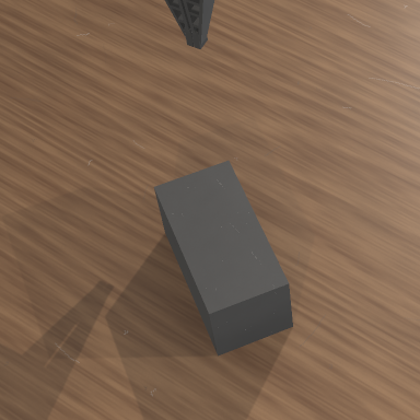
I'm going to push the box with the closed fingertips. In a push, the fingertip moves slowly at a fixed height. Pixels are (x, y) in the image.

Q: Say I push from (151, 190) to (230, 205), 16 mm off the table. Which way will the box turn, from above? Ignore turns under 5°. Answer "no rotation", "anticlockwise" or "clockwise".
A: clockwise
